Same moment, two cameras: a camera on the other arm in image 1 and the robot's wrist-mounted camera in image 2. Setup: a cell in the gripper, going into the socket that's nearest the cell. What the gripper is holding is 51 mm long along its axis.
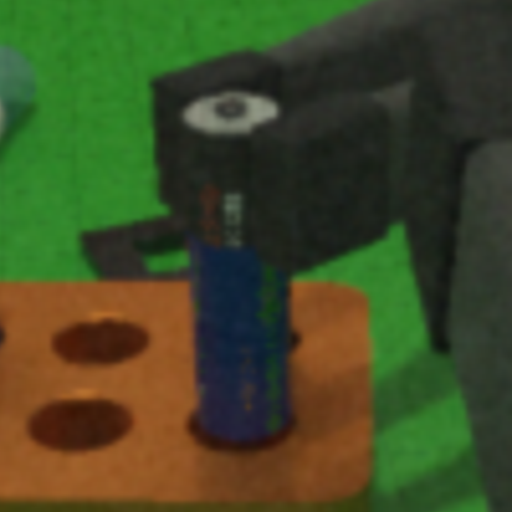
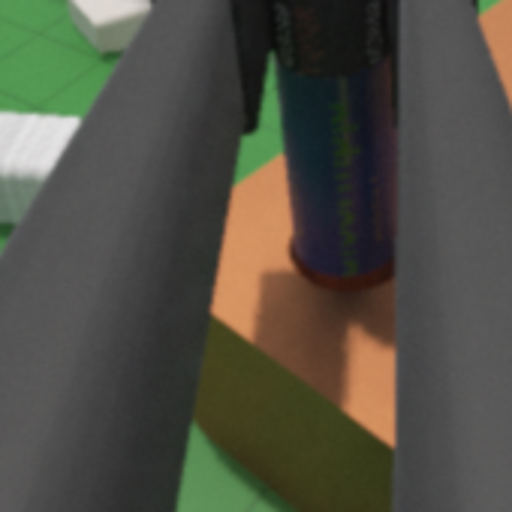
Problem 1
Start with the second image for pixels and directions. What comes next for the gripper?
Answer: It's lined up and straight, so slide it straight in.
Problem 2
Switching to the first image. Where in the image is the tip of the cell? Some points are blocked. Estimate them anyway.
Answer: [244, 415]
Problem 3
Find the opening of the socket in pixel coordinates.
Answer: [240, 422]
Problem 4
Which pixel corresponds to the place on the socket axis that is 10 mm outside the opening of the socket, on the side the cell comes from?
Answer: [238, 367]
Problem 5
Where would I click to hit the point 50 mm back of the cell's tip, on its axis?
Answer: [231, 112]
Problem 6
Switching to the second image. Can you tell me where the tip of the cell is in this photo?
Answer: [348, 238]
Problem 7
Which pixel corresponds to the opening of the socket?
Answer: [352, 244]
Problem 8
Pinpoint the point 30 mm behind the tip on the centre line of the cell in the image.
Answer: [334, 57]
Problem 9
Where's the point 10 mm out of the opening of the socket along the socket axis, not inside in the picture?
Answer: [348, 189]
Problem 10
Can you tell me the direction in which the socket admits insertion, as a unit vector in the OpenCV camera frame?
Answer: [-0.01, 0.80, 0.60]
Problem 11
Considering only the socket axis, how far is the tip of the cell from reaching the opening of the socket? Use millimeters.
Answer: 1.4 mm
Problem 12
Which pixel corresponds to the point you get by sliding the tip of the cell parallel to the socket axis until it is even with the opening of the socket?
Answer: [348, 246]
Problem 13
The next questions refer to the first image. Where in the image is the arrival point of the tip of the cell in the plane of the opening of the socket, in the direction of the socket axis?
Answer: [244, 423]
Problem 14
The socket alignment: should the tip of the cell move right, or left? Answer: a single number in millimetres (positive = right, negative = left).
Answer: -0.5
